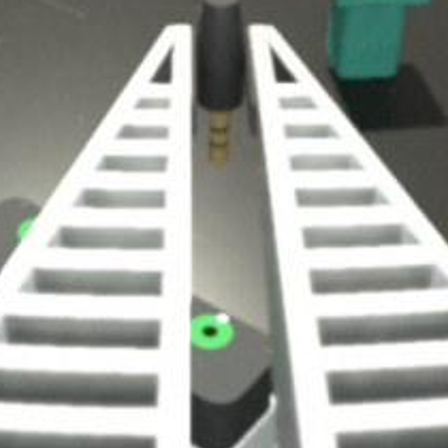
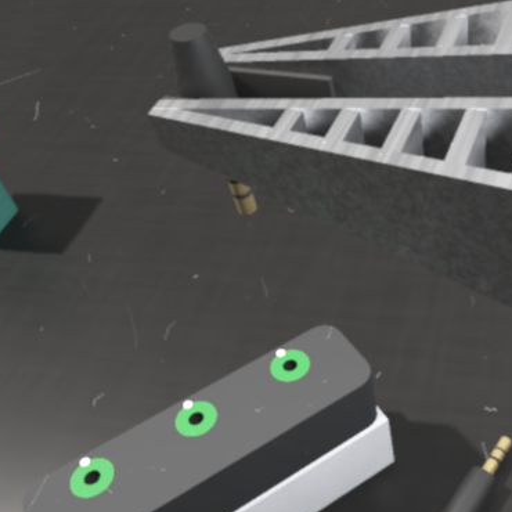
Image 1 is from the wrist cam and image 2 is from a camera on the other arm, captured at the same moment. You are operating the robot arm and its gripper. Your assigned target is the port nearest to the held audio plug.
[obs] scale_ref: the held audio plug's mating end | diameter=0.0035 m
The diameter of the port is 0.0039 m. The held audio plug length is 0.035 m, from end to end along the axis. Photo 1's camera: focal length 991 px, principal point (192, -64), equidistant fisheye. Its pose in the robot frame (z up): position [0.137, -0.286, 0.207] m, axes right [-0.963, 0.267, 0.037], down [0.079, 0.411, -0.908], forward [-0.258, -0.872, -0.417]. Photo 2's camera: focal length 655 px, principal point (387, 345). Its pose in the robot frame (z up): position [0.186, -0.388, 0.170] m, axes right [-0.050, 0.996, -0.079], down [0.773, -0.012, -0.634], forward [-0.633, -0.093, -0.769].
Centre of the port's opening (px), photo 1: (209, 331)
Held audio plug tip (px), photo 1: (218, 160)
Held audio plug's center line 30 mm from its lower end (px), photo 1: (221, 21)
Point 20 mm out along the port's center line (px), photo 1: (214, 267)
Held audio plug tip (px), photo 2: (248, 210)
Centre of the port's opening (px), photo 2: (290, 365)
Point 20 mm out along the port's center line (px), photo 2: (273, 311)
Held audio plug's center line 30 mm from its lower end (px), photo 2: (197, 61)
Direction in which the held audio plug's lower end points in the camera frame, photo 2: [0.09, 0.61, 0.79]
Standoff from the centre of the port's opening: 49.9 mm
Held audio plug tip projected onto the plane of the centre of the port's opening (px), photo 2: (297, 369)
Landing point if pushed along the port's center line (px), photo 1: (206, 338)
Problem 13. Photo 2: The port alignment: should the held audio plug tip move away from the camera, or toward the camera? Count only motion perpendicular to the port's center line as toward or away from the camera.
Away
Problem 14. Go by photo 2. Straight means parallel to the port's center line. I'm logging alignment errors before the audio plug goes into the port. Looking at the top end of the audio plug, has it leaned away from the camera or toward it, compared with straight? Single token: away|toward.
toward
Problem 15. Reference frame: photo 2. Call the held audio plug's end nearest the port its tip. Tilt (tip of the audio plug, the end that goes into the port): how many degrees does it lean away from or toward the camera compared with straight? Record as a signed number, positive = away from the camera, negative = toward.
2°
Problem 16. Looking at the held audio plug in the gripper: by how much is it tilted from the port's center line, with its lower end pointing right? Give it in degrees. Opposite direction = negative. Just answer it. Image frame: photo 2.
1
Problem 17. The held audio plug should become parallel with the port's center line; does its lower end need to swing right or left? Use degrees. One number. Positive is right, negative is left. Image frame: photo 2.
-1
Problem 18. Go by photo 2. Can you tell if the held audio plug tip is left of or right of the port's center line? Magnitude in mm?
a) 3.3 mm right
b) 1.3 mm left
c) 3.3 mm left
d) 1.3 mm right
d
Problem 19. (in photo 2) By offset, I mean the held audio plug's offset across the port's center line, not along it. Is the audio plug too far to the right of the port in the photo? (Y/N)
Y
